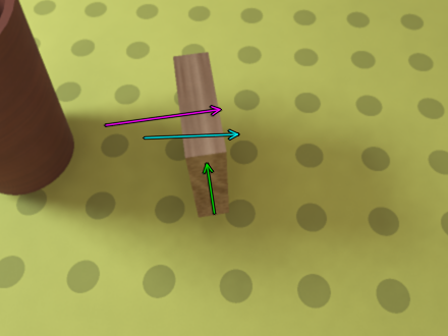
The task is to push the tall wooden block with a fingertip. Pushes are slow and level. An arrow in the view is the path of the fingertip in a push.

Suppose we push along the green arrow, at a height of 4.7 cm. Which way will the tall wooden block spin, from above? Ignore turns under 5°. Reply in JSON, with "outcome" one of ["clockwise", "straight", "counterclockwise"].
{"outcome": "straight"}
